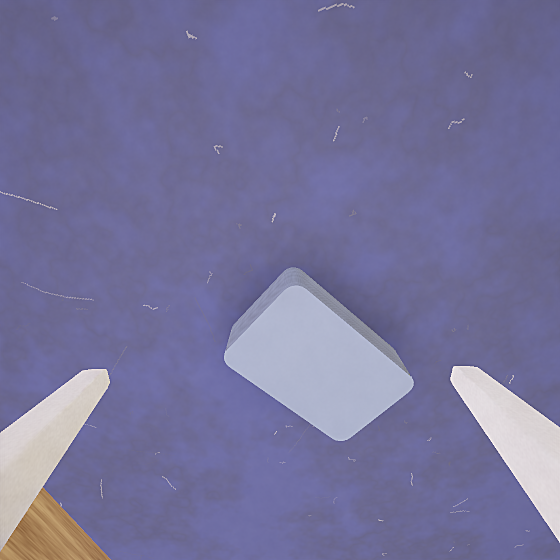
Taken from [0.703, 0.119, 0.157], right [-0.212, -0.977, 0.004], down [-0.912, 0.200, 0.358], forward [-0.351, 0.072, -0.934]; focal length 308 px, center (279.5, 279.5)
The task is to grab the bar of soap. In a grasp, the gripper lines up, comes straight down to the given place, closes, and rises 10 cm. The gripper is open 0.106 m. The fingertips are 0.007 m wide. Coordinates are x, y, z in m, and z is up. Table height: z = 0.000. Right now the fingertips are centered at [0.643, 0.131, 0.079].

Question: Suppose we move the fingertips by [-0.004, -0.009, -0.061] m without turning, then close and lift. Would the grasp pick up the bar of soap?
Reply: No
